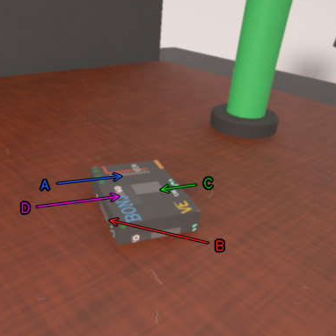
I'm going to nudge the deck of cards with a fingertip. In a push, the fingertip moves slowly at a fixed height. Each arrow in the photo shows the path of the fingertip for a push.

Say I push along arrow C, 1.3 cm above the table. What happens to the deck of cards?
It slides along with almost no turn.
